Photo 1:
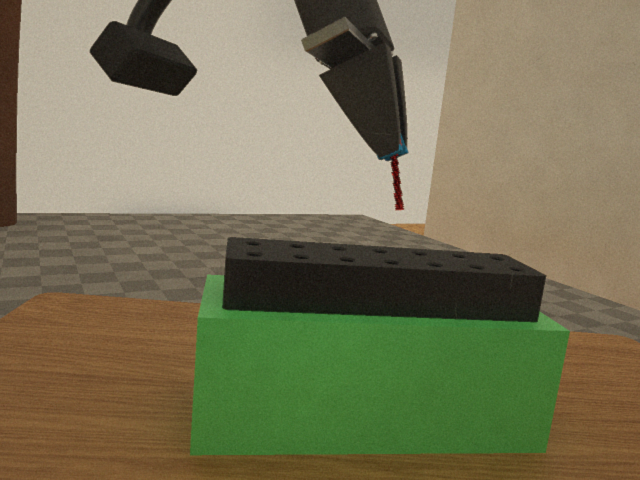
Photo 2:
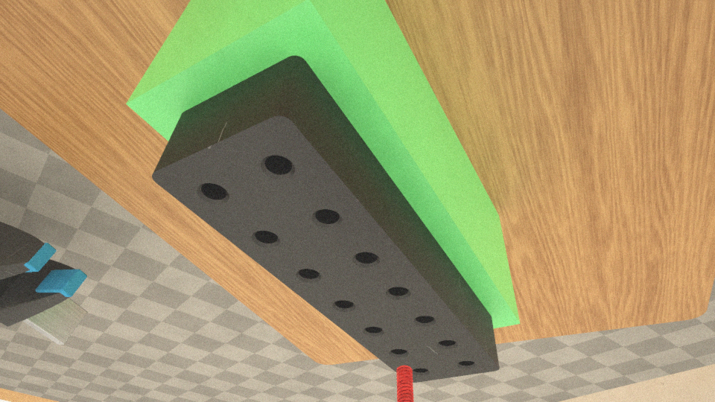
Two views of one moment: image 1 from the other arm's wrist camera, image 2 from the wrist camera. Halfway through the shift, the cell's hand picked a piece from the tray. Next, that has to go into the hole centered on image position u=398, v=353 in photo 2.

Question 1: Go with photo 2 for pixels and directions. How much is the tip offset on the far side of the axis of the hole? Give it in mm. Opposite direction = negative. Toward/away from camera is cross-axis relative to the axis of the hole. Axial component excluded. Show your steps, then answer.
Photo 2: tip at [404, 369], hole at [398, 353]
Photo 1: tip at [399, 210], hole at [476, 266]
Let g be the gap along the axis, d the offset away from photo 2's camera, and s the offset to the right in photo 2
s ≈ 1.8 mm
In photo 2 it looks 4.8 mm out along the axis: 0.92 g + 0.39 d = 4.8
In photo 1 it looks -40.9 mm across the axis (right is positive): 1.0 d - 0.03 s = -40.9
Solving: g = 22.5 mm, d = -40.8 mm
Answer: -40.8
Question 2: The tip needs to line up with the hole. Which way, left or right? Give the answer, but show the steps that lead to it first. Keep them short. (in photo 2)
Tip at [404, 369], hole at [398, 353]
Gap along the axis ≈ 22.4 mm
Pushed straight in, it lands at [403, 304]
Its miss has a component of 5.0 px right
Scale that way ≈ 2.7 px/mm
Offset = 5.0 / 2.7 = 1.9 mm
Answer: left
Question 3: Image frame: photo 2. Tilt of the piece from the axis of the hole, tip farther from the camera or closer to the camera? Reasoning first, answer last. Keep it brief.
If it were straight, the piece would be seen about 69° from end-on
It's seen about 55° from end-on
Its back end leans 69 - 55 = 14° closer to the camera, so its tip points farther from the camera
Answer: farther
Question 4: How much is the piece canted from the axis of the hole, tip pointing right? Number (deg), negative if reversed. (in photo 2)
-1
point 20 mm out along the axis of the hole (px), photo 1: [482, 227]
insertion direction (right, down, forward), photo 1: [-0.10, 0.98, 0.18]
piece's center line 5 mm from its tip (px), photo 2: [404, 384]
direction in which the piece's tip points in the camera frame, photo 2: [0.05, -0.58, 0.82]
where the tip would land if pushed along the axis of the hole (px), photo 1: [394, 252]
